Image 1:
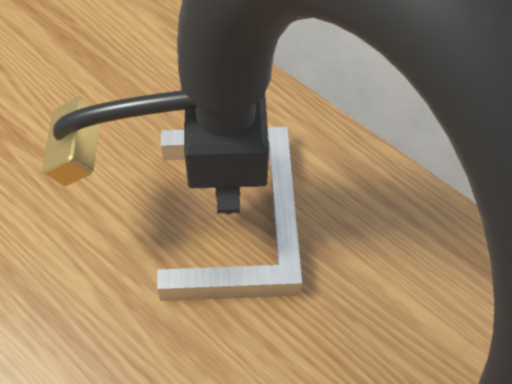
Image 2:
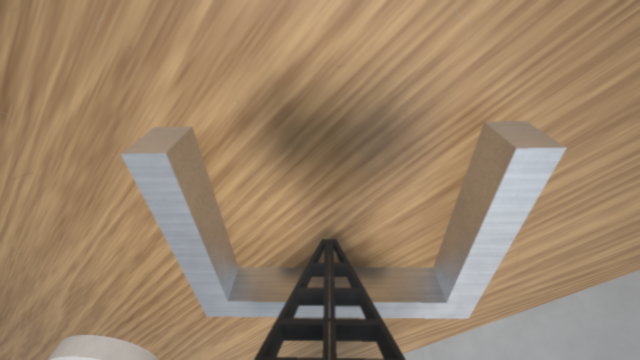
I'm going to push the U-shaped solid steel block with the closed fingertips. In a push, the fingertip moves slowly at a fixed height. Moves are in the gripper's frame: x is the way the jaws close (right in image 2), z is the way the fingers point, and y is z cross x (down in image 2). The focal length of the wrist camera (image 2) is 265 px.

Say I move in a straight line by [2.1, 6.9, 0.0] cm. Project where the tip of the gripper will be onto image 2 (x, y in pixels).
[361, 312]

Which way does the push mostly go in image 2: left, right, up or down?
down

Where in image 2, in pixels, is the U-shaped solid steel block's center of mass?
[335, 259]

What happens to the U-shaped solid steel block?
It slides along with almost no turn.
